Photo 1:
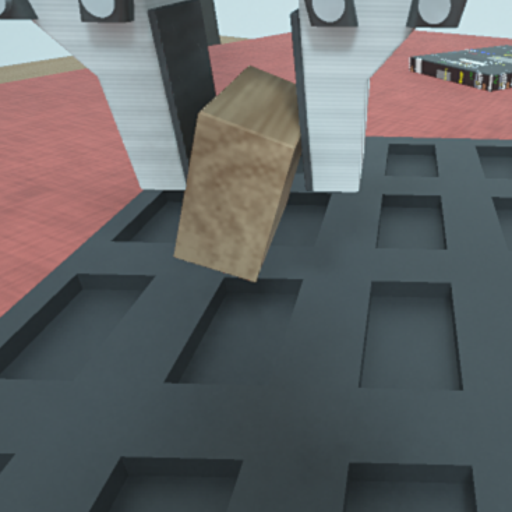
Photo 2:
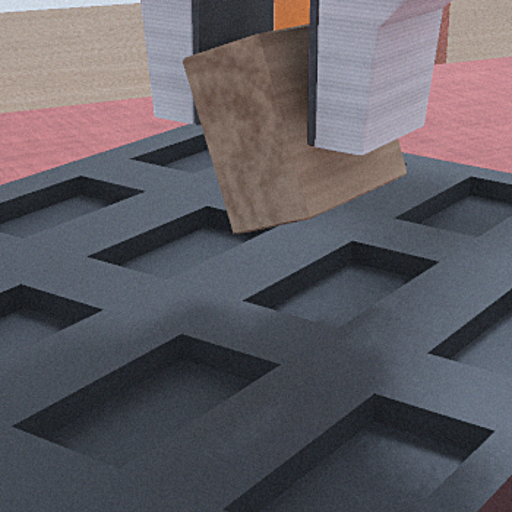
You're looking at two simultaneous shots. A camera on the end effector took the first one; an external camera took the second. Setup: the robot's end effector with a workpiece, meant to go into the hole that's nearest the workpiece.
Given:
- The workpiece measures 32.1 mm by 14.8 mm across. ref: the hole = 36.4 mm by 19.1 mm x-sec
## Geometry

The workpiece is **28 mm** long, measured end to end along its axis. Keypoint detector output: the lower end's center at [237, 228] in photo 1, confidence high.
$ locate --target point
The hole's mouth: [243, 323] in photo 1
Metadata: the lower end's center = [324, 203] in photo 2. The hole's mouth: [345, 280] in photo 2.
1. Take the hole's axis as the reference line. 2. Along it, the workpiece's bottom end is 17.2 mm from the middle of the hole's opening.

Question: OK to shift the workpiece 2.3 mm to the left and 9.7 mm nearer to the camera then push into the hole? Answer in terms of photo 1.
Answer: No. Swing the workpiece's top 19 degrees to the left and 9 degrees further from the camera, pivoting on its lower end. Then make that move, and push it straight in.
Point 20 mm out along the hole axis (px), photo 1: [226, 239]
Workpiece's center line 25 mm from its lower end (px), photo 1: [265, 115]
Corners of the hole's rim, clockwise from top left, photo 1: [224, 277], [303, 279], [268, 385], [162, 383]
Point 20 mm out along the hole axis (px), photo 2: [349, 171]
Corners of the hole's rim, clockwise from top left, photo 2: [241, 300], [352, 240], [440, 261], [337, 327]
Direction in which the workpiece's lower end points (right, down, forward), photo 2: [0.27, 0.94, 0.22]
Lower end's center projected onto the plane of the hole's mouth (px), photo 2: [322, 299]
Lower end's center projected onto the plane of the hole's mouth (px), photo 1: [249, 297]

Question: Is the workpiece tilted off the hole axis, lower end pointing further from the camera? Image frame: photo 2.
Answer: No
